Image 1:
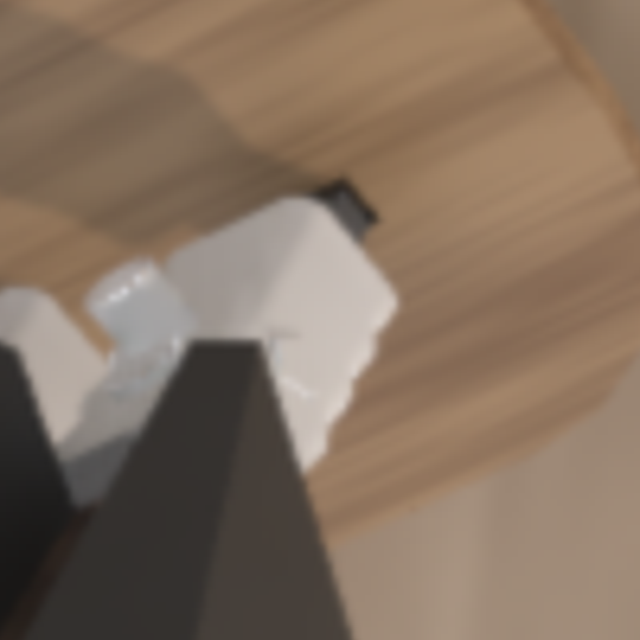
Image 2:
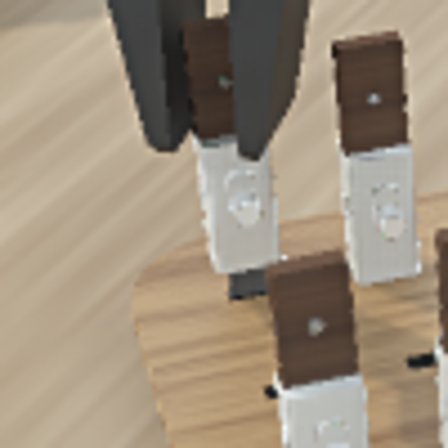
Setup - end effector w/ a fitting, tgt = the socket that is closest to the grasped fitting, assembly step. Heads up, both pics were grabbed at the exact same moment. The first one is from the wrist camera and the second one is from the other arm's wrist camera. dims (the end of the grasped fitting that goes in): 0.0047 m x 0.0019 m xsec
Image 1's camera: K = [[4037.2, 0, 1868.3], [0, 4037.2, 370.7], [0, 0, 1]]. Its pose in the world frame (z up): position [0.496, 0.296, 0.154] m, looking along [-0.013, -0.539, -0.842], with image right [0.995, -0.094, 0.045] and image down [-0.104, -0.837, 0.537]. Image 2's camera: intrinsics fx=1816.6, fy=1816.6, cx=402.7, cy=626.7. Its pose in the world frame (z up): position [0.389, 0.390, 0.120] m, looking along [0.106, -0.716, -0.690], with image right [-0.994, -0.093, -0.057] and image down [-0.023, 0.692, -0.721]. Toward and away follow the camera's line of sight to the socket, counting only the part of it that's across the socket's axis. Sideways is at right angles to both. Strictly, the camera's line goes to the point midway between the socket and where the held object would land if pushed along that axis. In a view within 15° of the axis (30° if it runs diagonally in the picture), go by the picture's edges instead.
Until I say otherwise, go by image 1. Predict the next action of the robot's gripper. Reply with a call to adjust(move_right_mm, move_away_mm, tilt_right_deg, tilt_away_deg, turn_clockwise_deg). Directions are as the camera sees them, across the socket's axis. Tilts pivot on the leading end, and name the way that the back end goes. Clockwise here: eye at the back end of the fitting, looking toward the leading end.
adjust(-0.1, -0.1, 0, 0, 0)
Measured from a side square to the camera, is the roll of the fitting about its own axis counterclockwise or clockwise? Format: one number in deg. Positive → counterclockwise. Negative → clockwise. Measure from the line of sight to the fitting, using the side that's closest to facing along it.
-30
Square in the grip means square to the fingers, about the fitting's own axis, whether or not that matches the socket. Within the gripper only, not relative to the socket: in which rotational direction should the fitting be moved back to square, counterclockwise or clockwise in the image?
Clockwise
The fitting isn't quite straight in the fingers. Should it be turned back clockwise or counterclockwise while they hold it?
It should be turned back clockwise, 26 degrees.
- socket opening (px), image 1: [311, 223]
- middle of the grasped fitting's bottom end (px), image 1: [312, 228]
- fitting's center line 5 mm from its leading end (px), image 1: [278, 290]
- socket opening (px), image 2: [251, 291]
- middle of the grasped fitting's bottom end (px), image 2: [251, 289]
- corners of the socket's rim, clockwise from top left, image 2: [226, 290], [271, 281], [276, 292], [230, 301]
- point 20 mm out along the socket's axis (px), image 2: [230, 133]
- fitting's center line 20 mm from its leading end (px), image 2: [229, 131]
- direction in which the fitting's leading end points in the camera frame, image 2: [0.06, 0.72, 0.69]
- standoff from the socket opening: 0.2 mm
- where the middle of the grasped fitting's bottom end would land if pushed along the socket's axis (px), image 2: [251, 290]
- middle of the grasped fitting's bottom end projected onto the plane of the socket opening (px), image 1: [313, 226]
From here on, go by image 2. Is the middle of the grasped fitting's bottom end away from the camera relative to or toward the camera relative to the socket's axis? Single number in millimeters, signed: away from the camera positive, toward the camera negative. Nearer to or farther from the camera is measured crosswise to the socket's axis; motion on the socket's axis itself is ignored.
0.2
